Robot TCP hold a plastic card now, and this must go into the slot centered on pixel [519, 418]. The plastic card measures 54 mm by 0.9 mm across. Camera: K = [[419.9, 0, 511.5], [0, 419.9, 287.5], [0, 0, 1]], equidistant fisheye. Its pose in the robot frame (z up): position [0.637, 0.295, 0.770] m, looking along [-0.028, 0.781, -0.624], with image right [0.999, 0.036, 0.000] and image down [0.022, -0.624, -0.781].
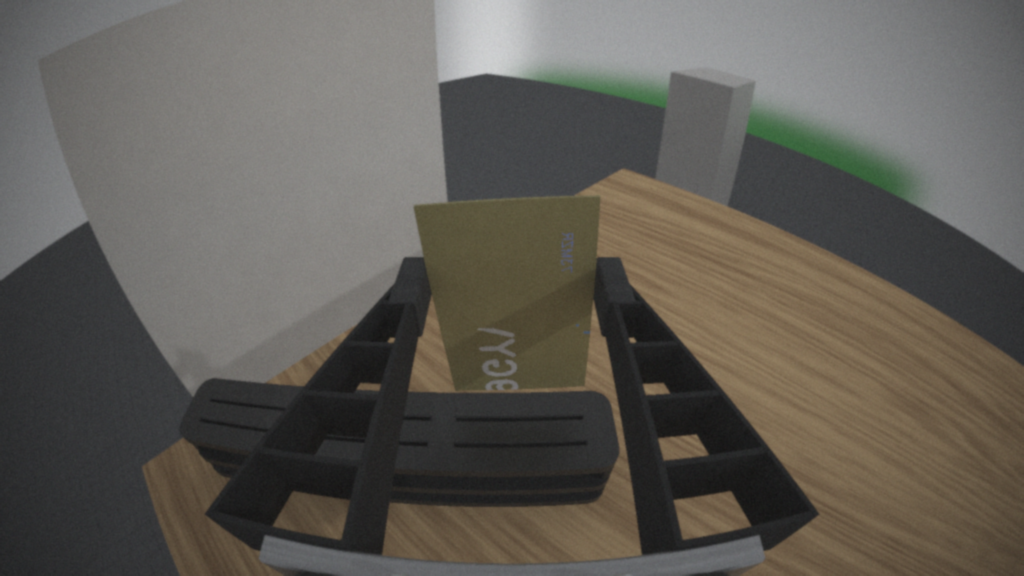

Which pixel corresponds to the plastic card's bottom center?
(519, 388)
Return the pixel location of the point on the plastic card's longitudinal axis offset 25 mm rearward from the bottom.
(516, 347)
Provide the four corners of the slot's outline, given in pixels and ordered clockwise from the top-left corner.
(457, 416), (581, 415), (581, 418), (456, 420)
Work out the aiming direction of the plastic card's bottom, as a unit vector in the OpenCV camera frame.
[0.06, 0.78, 0.62]
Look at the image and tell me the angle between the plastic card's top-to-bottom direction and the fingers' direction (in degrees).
90
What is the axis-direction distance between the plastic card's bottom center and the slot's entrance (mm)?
13.4
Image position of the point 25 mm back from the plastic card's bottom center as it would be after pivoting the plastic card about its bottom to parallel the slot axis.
(520, 347)
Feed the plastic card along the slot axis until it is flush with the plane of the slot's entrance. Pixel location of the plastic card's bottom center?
(519, 407)
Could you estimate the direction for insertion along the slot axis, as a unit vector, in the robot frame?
[0.00, 0.00, -1.00]
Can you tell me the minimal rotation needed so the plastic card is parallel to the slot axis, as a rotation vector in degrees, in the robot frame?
[0, 3, 0]
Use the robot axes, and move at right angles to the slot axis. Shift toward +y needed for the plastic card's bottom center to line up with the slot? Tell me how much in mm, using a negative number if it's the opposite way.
-6.2
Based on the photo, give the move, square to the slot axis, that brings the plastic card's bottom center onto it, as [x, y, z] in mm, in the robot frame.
[0.3, -6.2, 0.0]
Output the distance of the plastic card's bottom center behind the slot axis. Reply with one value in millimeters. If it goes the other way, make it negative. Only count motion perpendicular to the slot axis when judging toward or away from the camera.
6.2
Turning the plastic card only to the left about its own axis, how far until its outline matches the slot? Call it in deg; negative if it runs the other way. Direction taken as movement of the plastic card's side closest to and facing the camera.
-1
